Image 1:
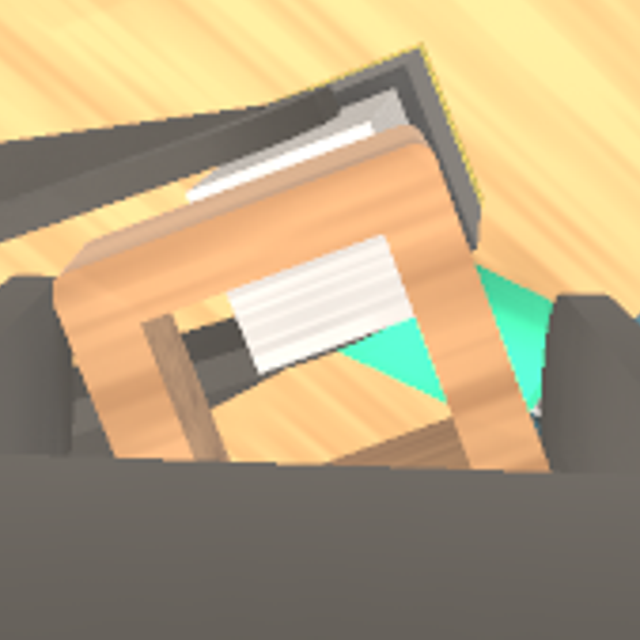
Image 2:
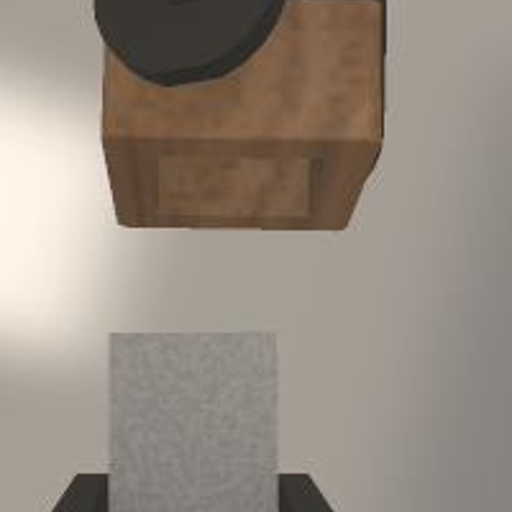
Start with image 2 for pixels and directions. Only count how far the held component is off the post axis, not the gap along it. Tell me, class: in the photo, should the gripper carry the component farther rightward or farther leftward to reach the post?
It should carry it farther leftward.
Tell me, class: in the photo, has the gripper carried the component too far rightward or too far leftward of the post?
It has carried it too far rightward.
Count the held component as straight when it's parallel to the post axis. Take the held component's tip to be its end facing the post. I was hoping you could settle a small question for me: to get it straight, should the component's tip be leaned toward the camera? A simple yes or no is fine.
No
